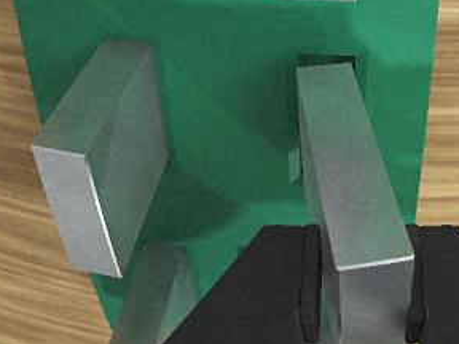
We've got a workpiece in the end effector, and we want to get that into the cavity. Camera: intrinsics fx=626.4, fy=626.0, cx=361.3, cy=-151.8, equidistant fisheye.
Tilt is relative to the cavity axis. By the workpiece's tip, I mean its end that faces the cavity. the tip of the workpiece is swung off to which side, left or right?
left

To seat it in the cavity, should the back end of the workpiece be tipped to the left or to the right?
left

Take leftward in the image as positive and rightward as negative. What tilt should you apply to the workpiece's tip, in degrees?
-11°

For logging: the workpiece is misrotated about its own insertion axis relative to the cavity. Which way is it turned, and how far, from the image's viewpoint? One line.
counterclockwise 2 degrees

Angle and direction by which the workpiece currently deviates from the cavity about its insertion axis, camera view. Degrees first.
2° counterclockwise

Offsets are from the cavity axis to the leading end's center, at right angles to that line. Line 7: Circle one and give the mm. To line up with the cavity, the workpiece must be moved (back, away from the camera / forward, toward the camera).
Back, away from the camera, 2.2 mm
